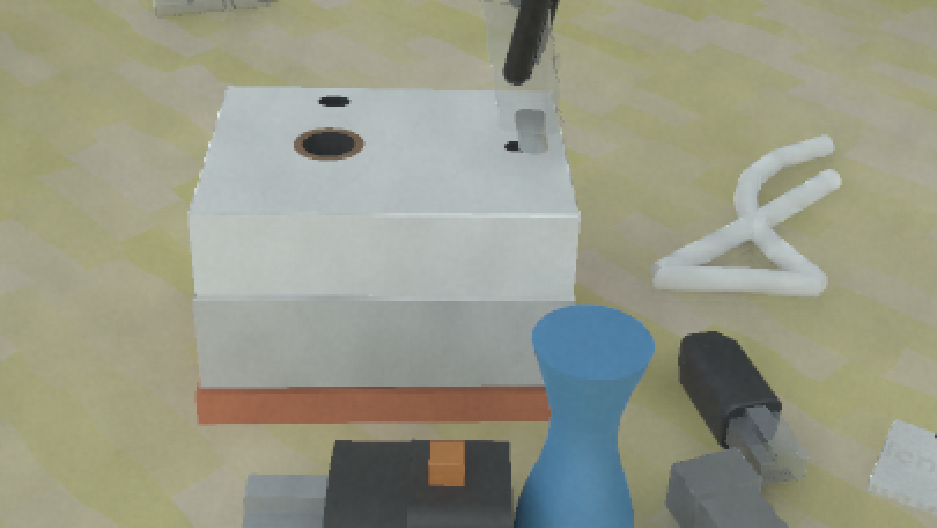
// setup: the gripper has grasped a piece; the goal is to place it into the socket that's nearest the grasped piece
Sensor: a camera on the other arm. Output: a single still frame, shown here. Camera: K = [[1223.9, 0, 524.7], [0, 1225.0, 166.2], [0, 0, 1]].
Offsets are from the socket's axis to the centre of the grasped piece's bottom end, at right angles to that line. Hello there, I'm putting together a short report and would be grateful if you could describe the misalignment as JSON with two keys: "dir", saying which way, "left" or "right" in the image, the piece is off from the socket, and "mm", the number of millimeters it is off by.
{"dir": "right", "mm": 2.9}

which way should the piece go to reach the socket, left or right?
left

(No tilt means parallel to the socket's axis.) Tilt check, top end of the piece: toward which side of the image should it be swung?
Right

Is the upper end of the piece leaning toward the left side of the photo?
Yes

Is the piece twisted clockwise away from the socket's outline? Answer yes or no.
Yes

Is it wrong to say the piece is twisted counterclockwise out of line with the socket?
Yes

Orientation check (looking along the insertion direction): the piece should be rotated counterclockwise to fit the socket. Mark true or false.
True

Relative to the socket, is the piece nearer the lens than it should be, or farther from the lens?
Nearer

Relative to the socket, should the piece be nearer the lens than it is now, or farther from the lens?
Farther

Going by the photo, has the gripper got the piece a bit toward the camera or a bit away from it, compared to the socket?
A bit toward the camera, 6.8 mm.
